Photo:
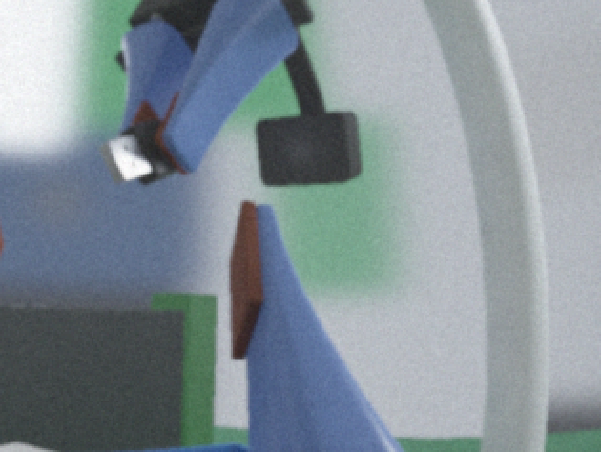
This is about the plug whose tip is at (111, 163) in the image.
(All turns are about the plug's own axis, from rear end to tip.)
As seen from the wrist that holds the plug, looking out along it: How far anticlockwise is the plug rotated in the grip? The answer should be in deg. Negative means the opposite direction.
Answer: -16

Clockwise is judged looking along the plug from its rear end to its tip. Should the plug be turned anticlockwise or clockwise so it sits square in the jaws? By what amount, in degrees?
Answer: Anticlockwise, 16°
